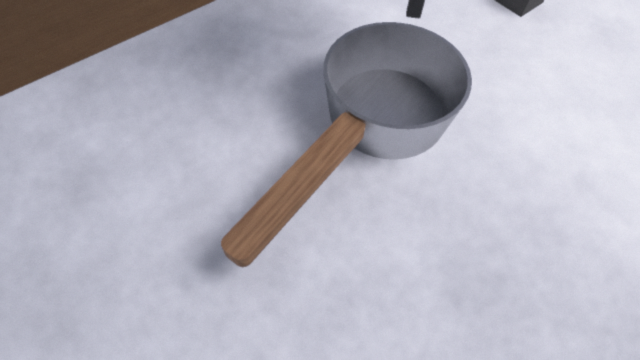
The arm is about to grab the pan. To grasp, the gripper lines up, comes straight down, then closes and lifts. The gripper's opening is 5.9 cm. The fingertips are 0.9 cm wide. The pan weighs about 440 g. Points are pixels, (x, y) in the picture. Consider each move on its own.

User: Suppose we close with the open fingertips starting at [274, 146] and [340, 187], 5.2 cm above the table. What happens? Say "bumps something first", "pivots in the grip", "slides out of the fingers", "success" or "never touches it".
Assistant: never touches it

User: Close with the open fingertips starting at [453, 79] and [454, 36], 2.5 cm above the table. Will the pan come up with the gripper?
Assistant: No.

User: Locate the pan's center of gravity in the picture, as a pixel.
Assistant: [383, 104]
